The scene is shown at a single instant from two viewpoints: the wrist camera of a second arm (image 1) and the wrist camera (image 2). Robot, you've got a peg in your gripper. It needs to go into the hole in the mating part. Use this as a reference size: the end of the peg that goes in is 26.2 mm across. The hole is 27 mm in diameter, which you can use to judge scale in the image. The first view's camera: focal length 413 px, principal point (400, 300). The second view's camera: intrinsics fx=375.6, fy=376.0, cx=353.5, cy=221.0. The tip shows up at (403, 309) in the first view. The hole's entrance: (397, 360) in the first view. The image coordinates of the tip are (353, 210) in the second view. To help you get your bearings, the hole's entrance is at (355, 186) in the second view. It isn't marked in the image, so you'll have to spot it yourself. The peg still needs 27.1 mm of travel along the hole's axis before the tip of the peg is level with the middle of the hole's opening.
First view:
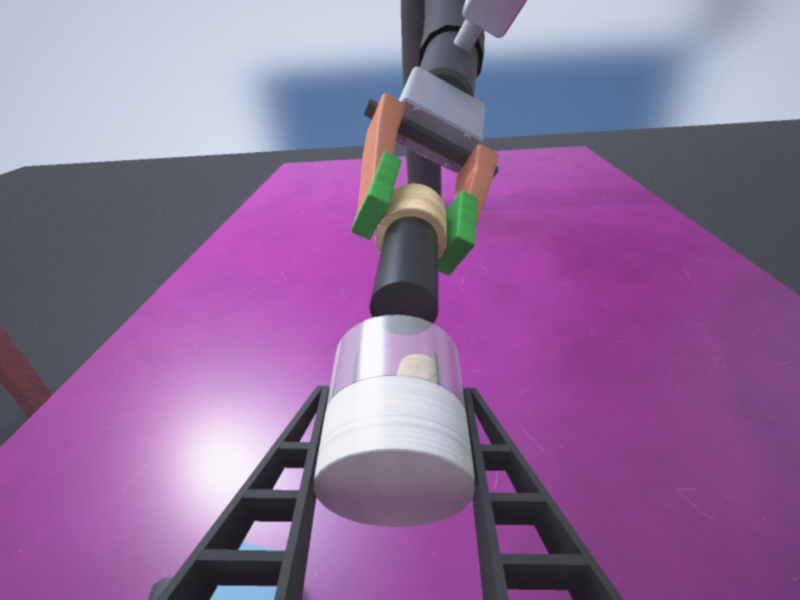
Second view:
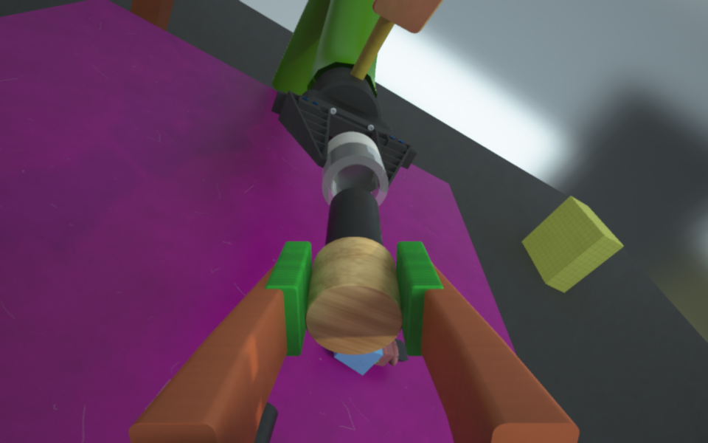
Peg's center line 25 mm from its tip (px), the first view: (407, 272)

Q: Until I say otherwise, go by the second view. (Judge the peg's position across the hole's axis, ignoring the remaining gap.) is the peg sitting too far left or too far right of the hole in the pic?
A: too far left

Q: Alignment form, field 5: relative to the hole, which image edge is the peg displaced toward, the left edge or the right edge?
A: Left edge
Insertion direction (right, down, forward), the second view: [-0.07, -0.51, 0.86]
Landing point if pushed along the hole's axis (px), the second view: (350, 187)
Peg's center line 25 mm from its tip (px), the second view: (353, 235)
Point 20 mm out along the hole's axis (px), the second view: (358, 202)
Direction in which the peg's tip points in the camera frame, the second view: [0.00, -0.51, 0.86]
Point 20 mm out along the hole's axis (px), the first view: (397, 319)
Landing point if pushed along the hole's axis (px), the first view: (403, 364)
